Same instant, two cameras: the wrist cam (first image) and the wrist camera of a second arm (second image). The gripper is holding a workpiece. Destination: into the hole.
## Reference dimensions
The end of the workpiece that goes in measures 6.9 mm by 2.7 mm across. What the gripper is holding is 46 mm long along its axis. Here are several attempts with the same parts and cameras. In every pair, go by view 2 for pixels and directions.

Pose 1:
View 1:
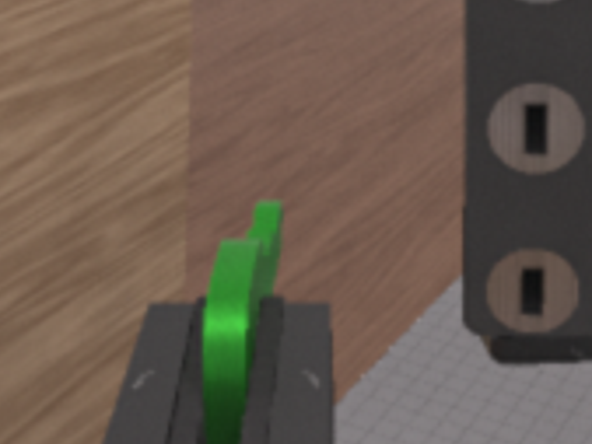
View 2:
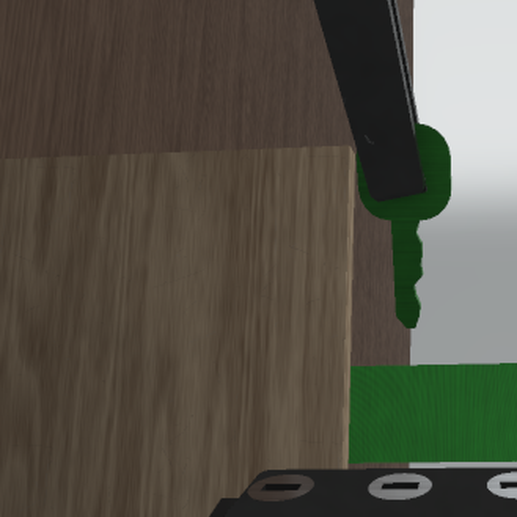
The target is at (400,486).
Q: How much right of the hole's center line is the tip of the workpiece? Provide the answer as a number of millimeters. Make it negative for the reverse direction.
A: 4

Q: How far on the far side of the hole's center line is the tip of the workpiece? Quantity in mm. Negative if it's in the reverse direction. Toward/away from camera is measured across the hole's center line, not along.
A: 32

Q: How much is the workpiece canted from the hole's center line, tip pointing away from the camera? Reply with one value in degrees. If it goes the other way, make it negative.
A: 3

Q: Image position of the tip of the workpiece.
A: (411,327)

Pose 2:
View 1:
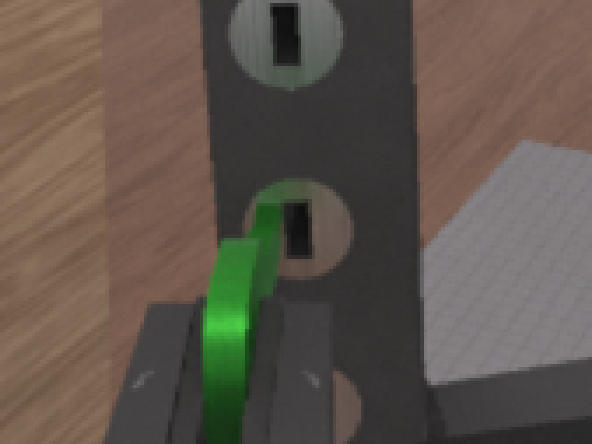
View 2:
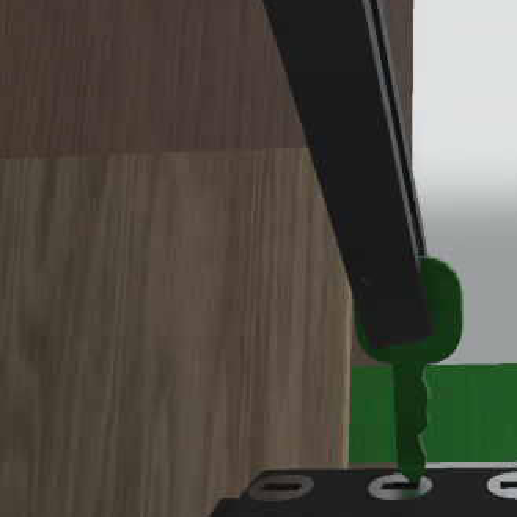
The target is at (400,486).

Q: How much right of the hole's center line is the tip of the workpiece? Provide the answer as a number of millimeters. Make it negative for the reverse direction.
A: 3

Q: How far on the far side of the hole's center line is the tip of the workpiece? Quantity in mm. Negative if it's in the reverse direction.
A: 3

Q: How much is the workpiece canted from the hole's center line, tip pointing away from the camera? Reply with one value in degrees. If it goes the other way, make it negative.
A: 0

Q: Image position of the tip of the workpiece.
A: (415,479)
